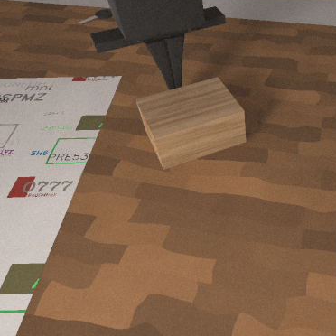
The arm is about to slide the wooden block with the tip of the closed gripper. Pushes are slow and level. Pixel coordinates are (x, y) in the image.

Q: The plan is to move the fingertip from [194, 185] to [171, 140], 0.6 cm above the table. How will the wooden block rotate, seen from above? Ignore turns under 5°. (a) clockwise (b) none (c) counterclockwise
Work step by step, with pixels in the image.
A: In the image, it goes mostly up.
The center of mass is at [191, 121]. Projected to the push's height, it's at [193, 129].
The push's line passes left of the center of mass.
Pushing up, left of the center of mass, turns it clockwise.
Answer: a
